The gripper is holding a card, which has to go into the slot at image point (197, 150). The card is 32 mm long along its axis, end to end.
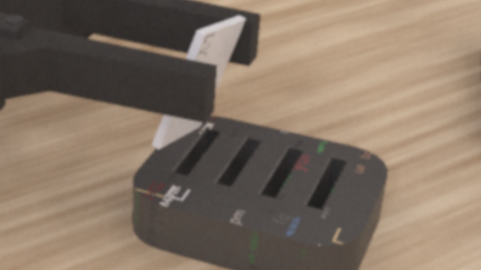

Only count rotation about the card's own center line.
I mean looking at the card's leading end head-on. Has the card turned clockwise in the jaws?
no

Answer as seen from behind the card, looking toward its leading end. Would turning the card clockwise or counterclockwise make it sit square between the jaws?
counterclockwise
